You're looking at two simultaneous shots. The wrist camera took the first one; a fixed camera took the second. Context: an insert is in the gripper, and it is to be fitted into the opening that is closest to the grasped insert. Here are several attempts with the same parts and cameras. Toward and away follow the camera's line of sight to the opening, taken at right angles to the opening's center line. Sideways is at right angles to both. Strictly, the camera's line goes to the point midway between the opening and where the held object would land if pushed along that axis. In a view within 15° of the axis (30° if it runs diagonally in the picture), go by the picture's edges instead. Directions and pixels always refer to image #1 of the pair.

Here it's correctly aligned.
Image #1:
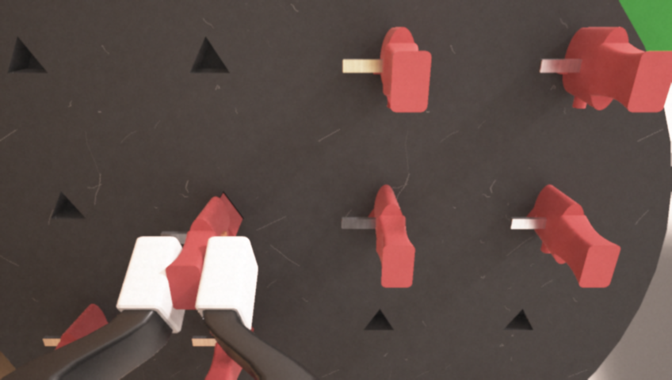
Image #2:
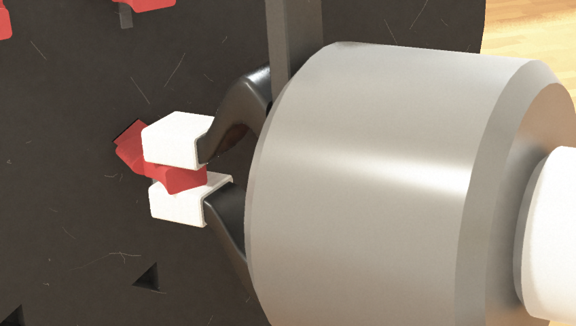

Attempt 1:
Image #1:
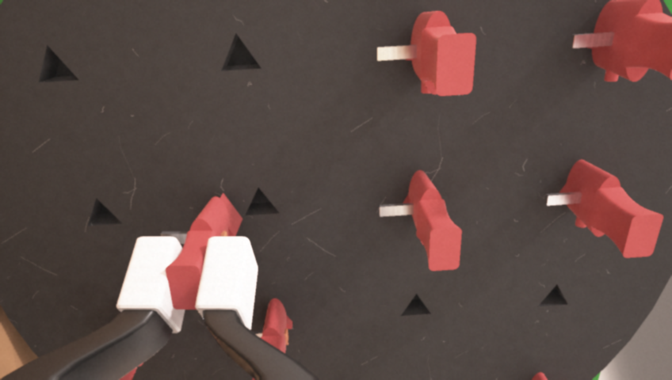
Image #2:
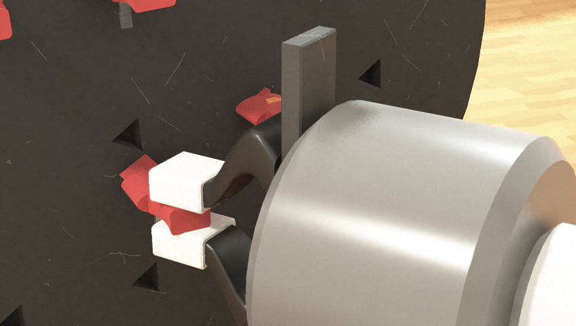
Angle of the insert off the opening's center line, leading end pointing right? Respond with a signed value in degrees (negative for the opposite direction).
2.2
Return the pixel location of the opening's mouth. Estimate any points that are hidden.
[261, 205]
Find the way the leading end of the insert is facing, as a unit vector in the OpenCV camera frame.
[0.00, -0.41, 0.91]
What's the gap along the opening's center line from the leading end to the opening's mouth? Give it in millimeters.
1 mm

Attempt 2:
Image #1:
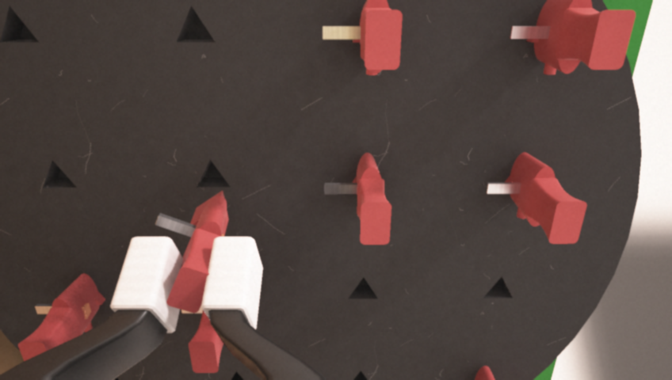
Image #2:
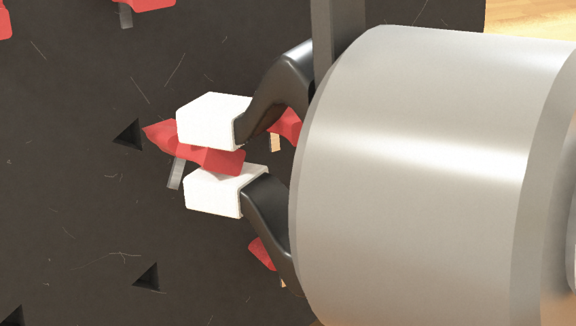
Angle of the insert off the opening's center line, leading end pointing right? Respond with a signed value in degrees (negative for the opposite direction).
-5.9
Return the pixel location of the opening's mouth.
[212, 178]
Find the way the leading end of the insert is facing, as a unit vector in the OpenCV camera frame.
[-0.09, -0.46, 0.88]
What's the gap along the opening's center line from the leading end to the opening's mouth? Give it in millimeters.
9 mm

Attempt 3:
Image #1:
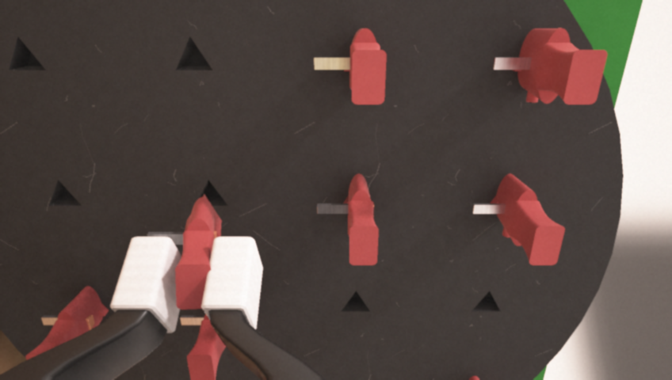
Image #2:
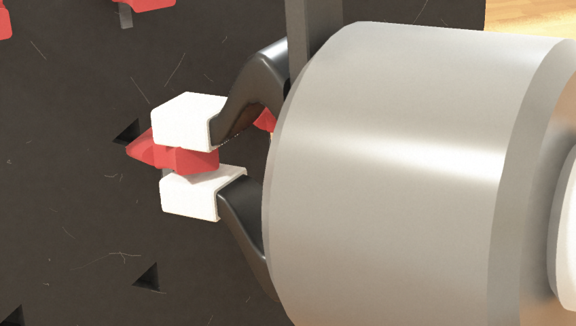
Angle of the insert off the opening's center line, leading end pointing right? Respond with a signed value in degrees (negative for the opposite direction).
-9.7
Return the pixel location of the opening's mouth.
[210, 197]
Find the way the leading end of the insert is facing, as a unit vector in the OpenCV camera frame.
[-0.21, -0.40, 0.90]
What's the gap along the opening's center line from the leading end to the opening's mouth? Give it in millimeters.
12 mm
